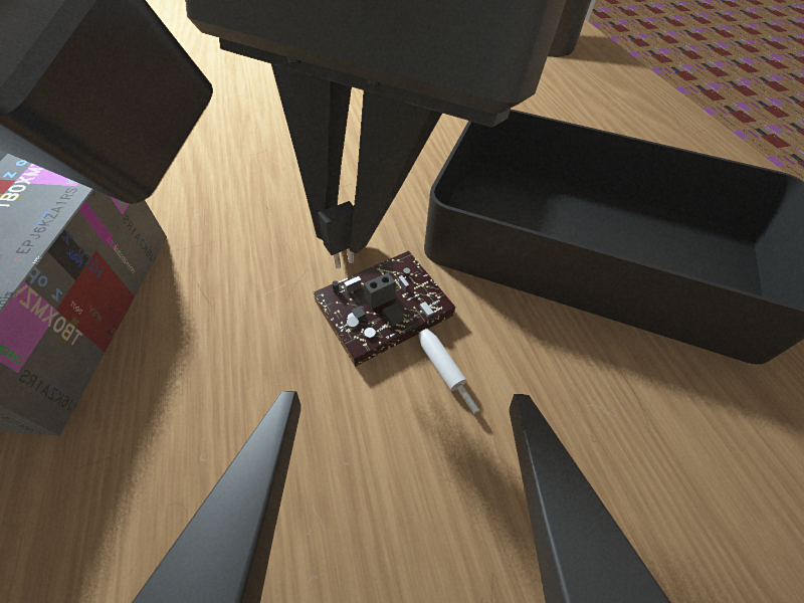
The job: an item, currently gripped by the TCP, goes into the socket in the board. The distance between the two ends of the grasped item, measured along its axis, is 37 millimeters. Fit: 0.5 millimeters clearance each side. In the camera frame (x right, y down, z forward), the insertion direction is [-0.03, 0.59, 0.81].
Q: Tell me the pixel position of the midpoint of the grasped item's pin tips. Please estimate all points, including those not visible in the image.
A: [344, 263]
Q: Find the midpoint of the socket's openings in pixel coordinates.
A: [379, 282]
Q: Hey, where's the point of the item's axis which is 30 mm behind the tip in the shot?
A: [339, 223]
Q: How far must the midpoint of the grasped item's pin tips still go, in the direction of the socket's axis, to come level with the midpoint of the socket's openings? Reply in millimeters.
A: 20 mm
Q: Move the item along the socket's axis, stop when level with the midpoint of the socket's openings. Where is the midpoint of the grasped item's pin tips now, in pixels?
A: [347, 286]
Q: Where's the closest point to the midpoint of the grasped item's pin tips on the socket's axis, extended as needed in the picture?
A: [379, 260]
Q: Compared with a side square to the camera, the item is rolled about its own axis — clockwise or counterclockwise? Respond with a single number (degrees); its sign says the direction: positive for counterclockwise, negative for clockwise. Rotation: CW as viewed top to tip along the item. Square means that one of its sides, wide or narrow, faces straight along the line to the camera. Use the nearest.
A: 22
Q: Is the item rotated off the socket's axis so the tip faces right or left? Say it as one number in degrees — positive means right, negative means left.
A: 0
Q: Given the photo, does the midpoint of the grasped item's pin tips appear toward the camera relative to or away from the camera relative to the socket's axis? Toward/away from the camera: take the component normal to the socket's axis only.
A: toward
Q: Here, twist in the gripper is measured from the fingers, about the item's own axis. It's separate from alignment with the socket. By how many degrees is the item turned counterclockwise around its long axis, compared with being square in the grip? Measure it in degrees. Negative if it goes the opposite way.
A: -31
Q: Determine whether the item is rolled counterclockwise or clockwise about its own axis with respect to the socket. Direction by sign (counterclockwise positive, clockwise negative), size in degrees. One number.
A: 1
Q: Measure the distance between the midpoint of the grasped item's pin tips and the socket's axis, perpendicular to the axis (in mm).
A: 19 mm
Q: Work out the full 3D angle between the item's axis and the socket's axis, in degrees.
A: 1°
